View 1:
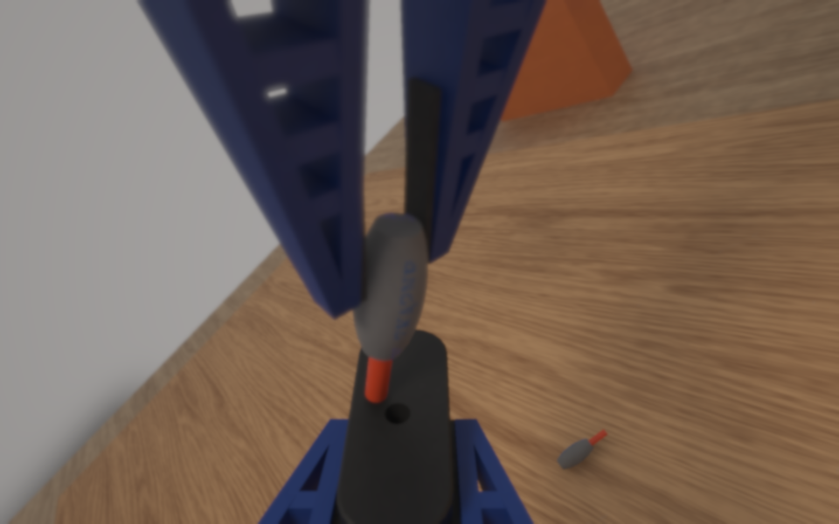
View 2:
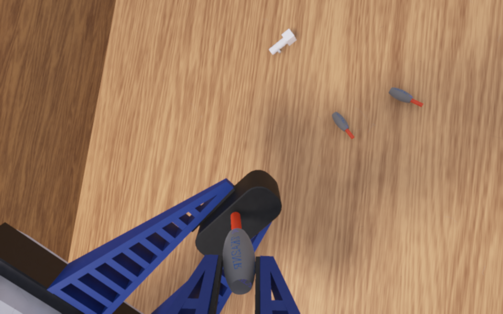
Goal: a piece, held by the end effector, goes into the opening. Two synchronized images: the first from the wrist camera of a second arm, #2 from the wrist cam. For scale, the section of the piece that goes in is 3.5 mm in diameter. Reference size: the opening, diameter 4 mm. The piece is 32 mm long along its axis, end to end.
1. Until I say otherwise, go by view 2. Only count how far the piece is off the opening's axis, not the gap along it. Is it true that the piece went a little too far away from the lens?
No
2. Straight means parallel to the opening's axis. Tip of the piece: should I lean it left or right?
Right.
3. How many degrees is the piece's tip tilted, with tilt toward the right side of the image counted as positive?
-6°
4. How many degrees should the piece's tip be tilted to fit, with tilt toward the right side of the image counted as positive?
6°
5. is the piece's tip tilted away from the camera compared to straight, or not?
no
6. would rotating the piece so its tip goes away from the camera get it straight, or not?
yes
